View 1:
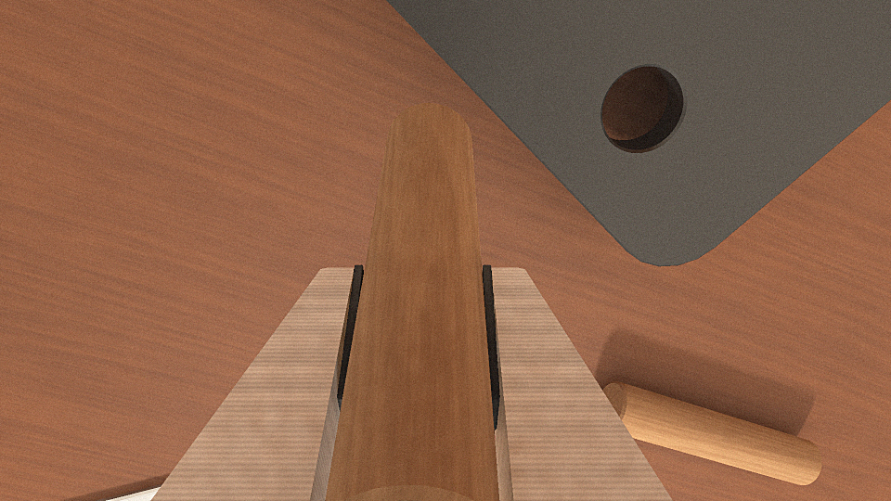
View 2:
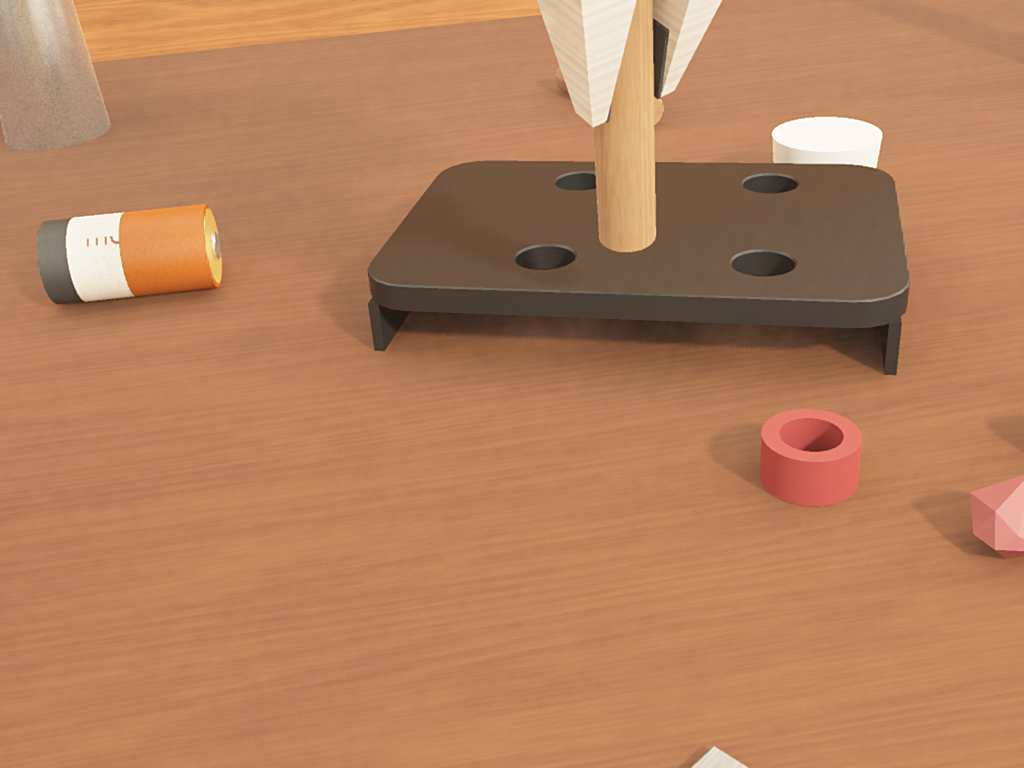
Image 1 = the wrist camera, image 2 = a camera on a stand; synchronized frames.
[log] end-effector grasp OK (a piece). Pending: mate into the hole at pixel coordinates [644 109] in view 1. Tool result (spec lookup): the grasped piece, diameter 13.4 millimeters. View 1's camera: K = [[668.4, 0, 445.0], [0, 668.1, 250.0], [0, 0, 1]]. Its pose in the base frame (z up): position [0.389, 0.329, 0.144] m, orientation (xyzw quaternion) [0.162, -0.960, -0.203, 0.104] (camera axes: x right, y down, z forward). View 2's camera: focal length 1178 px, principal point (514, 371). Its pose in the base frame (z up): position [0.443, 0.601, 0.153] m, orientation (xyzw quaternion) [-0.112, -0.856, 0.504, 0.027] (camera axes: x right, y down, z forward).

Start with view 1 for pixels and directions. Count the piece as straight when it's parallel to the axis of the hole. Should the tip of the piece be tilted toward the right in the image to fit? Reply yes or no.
no

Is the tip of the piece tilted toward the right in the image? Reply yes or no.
yes

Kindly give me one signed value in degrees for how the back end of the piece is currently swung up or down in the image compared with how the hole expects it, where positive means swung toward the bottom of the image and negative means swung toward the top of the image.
+9°

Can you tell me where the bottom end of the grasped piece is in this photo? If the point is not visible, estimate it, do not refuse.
(429, 141)

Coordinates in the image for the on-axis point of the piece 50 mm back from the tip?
(419, 363)

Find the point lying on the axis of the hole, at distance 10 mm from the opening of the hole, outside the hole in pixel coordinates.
(666, 122)

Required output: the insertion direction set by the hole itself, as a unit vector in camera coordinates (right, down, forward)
[-0.13, -0.42, 0.90]

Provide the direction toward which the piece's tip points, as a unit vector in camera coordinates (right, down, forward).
[0.00, -0.56, 0.83]

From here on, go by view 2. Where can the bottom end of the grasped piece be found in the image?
(627, 238)

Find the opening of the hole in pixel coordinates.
(763, 262)

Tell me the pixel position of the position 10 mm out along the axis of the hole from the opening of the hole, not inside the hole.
(764, 227)

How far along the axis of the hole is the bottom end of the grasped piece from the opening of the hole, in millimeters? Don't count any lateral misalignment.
19.4 mm

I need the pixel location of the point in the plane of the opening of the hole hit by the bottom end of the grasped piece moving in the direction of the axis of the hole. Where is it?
(629, 311)

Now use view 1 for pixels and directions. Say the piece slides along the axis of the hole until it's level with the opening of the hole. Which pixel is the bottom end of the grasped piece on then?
(417, 112)
